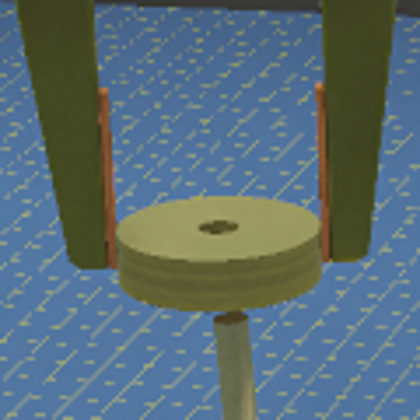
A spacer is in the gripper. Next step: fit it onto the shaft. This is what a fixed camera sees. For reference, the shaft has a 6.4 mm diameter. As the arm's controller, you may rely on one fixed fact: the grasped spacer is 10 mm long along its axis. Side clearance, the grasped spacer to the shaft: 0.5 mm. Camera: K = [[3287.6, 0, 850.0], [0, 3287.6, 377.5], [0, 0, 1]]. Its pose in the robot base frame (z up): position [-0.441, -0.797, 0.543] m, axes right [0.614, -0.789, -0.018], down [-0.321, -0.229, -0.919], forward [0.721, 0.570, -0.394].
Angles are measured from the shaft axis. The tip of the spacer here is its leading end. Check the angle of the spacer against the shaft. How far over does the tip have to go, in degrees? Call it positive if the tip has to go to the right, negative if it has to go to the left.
+3°
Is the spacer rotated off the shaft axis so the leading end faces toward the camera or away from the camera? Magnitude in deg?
Toward, 1°
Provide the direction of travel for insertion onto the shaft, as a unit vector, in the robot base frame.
[0.00, 0.00, -1.00]
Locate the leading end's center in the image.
(220, 278)
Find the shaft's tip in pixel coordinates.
(230, 318)
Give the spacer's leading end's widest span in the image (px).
203 px
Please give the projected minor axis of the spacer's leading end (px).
66 px
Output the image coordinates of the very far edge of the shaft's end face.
(229, 311)
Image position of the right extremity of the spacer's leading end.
(321, 273)
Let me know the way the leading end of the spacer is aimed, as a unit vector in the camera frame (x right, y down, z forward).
[-0.02, 0.93, 0.36]
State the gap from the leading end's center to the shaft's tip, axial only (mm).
7 mm
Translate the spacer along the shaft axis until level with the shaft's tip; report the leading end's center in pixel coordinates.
(224, 316)
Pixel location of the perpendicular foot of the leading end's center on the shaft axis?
(226, 280)
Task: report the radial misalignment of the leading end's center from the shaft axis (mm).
1 mm
